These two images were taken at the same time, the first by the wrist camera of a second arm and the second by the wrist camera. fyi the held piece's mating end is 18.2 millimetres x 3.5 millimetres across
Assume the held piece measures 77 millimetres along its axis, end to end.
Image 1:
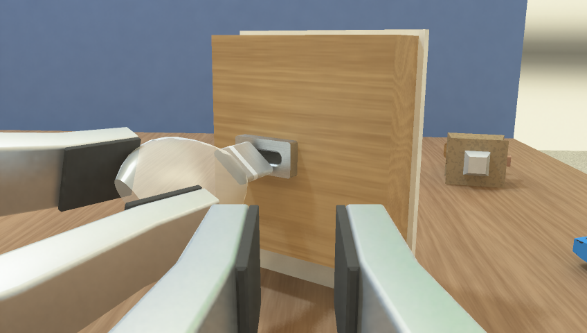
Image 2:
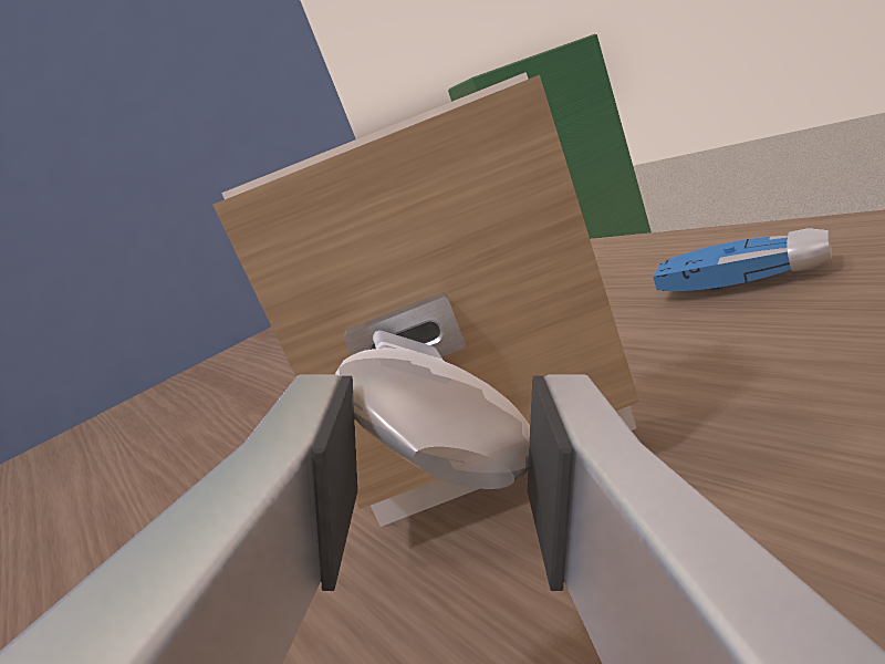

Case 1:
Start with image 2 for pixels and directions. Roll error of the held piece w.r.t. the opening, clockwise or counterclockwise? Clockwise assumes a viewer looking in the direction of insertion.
Clockwise

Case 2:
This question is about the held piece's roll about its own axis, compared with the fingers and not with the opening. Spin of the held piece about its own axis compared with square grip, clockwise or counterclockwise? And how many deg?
Clockwise, 20 deg

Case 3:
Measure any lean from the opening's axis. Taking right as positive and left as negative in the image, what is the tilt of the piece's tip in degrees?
-6°

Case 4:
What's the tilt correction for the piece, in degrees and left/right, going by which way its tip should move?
6° right

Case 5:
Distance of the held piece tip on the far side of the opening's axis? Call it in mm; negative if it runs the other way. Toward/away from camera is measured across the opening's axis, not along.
0.1

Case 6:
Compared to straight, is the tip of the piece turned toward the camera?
No

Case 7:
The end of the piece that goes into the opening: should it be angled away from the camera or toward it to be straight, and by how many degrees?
Toward the camera, 2°
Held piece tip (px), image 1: [259, 157]
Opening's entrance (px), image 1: [261, 156]
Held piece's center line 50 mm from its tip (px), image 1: [185, 181]
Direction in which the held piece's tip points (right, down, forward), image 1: [0.47, -0.19, 0.86]
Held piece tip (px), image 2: [404, 343]
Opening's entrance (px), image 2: [405, 341]
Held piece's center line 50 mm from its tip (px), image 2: [436, 408]
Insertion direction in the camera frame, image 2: [-0.09, -0.28, 0.96]
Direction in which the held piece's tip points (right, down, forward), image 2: [-0.18, -0.24, 0.95]
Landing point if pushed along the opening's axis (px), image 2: [404, 342]
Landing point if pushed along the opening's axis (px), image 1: [261, 156]
